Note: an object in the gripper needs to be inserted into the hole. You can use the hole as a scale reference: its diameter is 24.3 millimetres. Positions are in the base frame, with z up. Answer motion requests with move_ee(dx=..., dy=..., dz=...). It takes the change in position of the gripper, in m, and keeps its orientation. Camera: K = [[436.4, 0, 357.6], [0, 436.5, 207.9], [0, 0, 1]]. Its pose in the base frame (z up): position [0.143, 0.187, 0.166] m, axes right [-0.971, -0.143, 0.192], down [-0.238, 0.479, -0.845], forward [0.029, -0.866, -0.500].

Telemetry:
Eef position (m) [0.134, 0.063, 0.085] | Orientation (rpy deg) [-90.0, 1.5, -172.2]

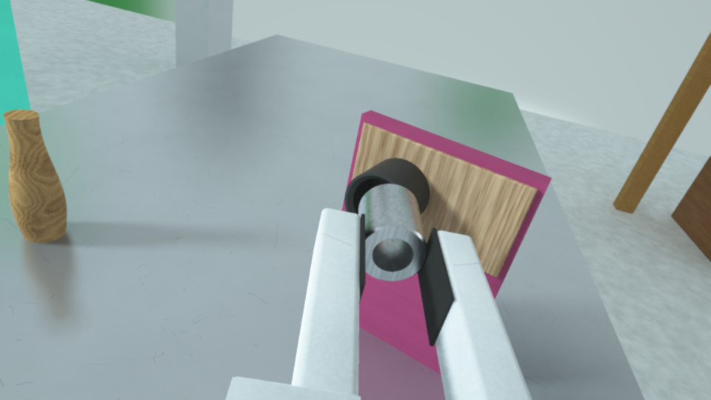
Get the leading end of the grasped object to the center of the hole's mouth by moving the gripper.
move_ee(dx=0.005, dy=-0.015, dz=-0.009)
